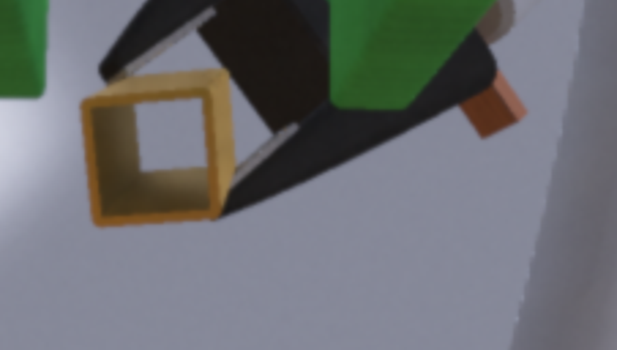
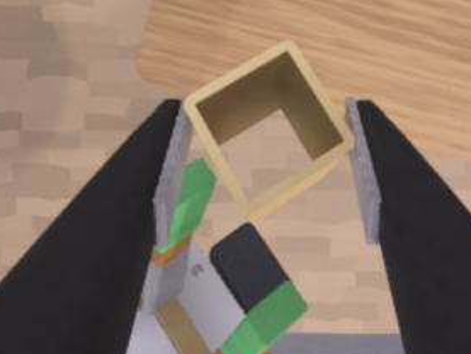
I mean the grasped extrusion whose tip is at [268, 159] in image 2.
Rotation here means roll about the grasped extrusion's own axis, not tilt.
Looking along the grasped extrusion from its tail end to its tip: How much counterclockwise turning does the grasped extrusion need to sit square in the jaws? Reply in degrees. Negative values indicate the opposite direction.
-32
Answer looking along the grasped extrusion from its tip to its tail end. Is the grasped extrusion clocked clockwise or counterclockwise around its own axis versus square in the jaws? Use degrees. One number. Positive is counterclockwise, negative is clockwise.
-32
